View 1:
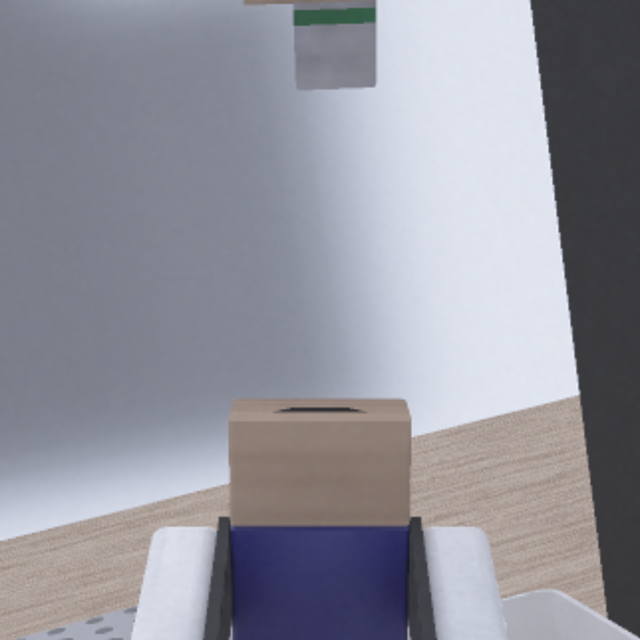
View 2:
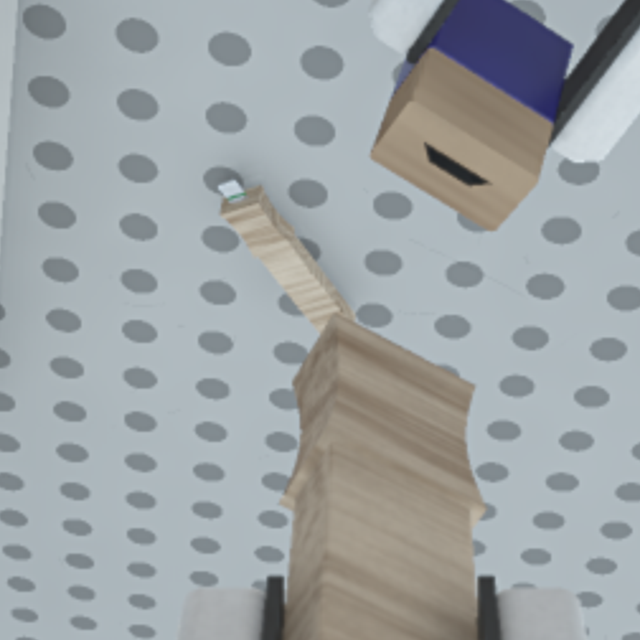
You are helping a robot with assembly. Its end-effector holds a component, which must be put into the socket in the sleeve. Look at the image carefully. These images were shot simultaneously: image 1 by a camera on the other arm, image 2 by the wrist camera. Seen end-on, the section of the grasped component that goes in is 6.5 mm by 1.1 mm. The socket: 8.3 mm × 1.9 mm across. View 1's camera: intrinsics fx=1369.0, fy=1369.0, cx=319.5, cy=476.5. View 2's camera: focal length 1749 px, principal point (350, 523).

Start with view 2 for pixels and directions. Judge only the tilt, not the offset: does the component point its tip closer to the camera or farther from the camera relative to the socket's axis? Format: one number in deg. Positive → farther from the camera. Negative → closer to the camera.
20
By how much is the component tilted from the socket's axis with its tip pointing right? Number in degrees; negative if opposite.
-8
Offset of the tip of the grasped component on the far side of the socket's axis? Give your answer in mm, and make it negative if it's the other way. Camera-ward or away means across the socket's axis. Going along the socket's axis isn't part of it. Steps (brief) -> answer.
View 2: tip at (384, 343), socket at (453, 168)
View 1: tip at (335, 86), socket at (320, 409)
Let g be the gap along the axis, d the offset away from view 2's camera, and s the offset to the right in view 2
s ≈ -1.3 mm
In view 2 it looks 16.7 mm out along the axis: 0.63 g + 0.78 d = 16.7
In view 1 it looks 26.3 mm out along the axis: 0.98 g + 0.21 d - 0.07 s = 26.3
Solving: g = 26.8 mm, d = -0.2 mm
Final answer: -0.2
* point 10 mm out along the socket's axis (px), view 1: (320, 294)
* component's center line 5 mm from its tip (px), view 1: (334, 25)
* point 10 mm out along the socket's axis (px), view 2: (433, 231)
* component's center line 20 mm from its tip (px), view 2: (383, 449)
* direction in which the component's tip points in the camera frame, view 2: [0.02, -0.52, 0.85]
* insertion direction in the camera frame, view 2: [0.23, -0.74, 0.63]
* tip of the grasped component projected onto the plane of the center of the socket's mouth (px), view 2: (442, 162)
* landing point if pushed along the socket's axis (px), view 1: (334, 409)
